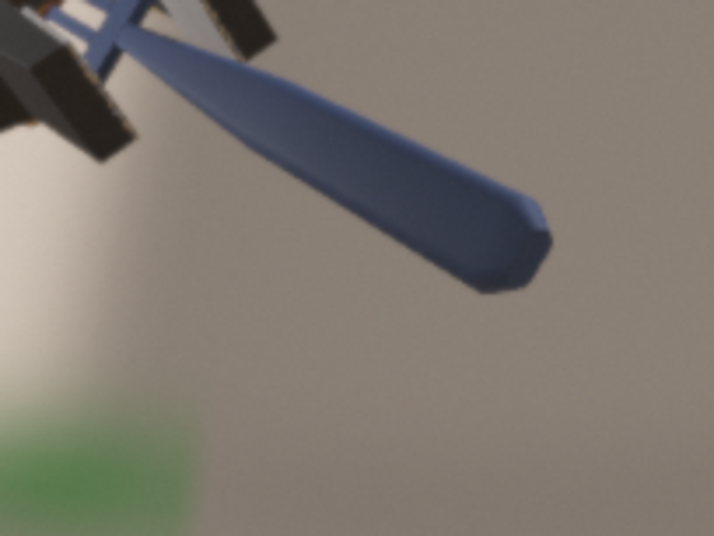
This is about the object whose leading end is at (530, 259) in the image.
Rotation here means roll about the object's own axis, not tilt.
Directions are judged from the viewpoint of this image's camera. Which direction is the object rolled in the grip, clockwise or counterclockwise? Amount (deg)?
Counterclockwise, 24°
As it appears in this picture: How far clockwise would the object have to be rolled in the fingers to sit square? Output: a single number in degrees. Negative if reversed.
24
